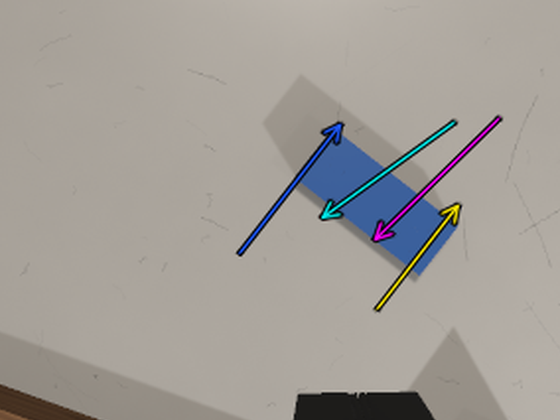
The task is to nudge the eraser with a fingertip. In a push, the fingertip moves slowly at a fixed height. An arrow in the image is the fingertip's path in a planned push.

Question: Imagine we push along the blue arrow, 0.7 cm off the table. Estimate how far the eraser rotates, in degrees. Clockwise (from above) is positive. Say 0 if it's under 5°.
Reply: 50
